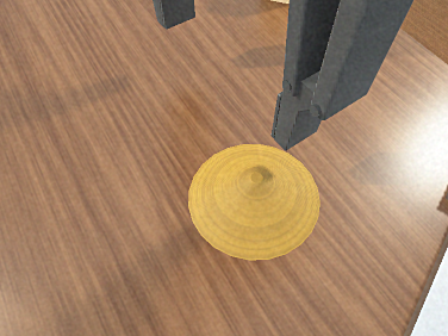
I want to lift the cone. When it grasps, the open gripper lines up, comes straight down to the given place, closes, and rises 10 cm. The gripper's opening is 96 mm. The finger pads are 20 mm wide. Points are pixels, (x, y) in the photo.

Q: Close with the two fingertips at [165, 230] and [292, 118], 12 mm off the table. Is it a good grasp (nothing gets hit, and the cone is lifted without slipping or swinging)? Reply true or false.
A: false
